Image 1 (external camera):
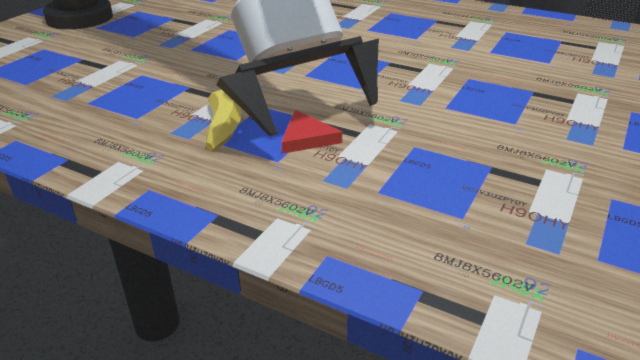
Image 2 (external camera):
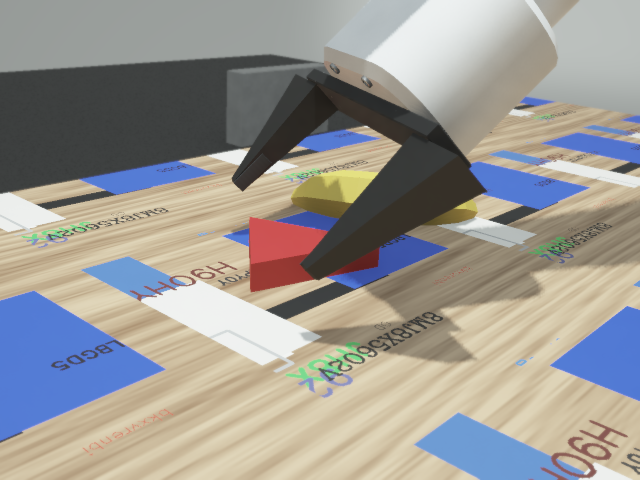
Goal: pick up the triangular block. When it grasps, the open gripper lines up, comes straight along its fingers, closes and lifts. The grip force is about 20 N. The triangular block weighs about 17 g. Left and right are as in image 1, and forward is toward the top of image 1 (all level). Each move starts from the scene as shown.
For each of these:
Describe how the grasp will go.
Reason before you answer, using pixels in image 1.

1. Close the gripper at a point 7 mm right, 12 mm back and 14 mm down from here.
Open fingertips: [285, 155] and [379, 124]
Their height above the table: 10 mm
Way in: clear.
The fingers overlap it by 6 mm from their tips.
They meet a corner or a slope.
That's too steep for friction to hold.
Answer: It slips out of the fingers as they lift.

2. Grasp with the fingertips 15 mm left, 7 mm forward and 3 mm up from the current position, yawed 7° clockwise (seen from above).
Open fingertips: [257, 123] and [358, 101]
Their height above the table: 27 mm
Way in: clear.
Between the pads: nothing. They close 18 mm to the side of it.
Answer: The fingers miss it, and close on air.
